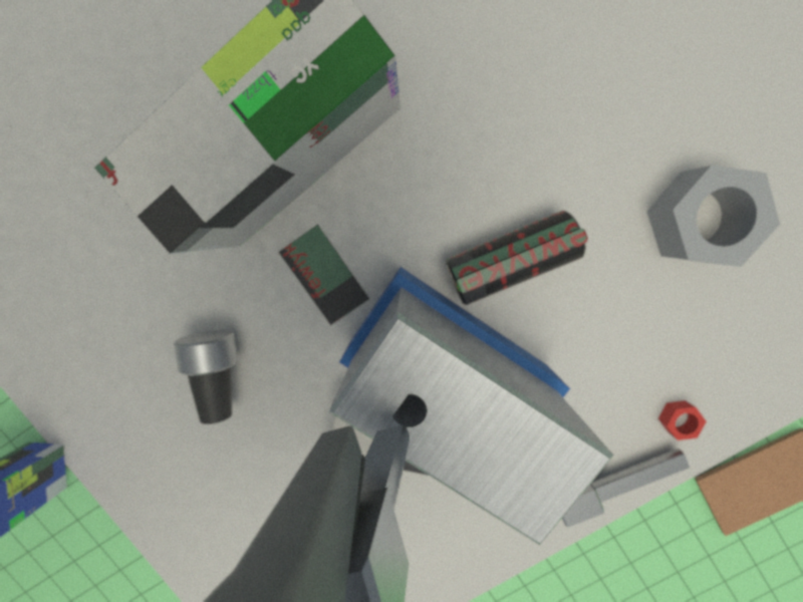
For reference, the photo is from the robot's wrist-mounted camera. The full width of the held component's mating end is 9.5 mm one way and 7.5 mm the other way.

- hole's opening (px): (409, 410)
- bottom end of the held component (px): (392, 437)
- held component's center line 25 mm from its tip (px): (379, 477)
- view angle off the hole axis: 24 degrees
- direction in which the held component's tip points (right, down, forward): [0.09, -0.03, 1.00]
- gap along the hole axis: 7.1 mm
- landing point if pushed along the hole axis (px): (393, 425)
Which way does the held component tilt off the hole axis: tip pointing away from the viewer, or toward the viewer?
away
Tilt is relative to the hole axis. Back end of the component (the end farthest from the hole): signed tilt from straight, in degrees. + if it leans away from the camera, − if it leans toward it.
-7°
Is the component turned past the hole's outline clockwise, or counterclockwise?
clockwise
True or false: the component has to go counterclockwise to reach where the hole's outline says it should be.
True.
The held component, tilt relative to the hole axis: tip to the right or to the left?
right
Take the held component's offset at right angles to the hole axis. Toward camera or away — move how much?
4.9 mm toward the camera.
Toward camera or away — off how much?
4.9 mm away from the camera.
